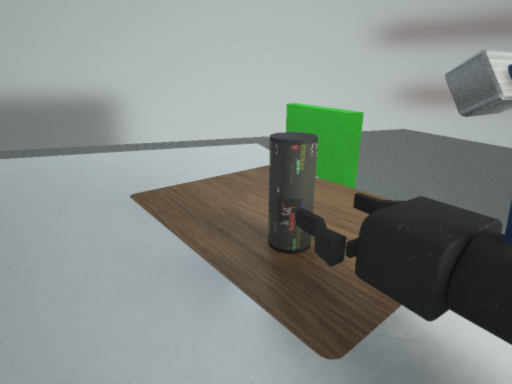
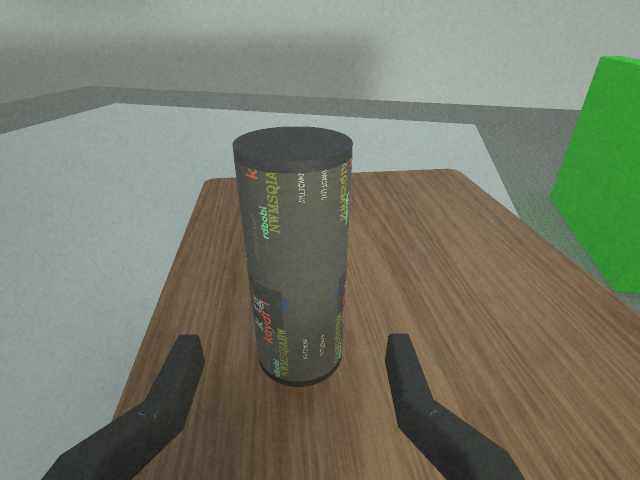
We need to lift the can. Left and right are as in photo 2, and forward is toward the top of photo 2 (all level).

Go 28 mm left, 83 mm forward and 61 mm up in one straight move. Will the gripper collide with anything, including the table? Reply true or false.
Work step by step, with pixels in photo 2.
Path of the gripper's tip: (294, 349) to (244, 136)
Height above the table: 68 mm to 130 mm
After 61 mm, a finger hits the can at (344, 202).
Answer: true
